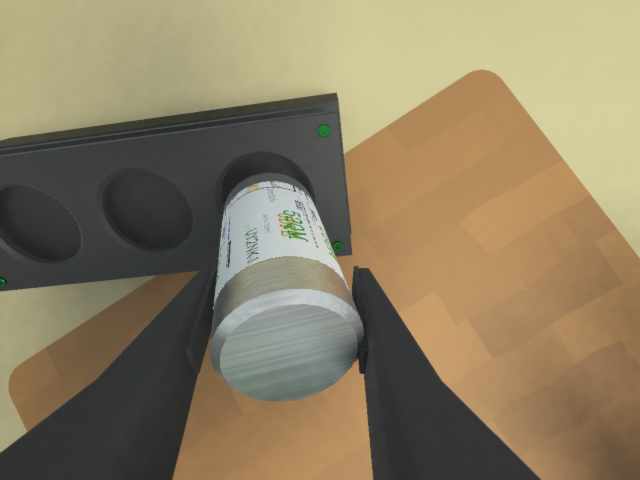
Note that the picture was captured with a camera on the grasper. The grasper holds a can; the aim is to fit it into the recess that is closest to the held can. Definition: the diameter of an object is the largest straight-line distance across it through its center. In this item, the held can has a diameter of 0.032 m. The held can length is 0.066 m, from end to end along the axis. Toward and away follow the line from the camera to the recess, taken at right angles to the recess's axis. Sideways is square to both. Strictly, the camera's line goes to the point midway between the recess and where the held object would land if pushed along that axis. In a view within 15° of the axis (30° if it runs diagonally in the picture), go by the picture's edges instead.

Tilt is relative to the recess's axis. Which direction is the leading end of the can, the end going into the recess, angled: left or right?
left

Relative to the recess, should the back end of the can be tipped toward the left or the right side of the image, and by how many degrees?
Toward the left side, 12 degrees

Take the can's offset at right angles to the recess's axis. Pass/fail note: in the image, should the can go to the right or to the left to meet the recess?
To the left
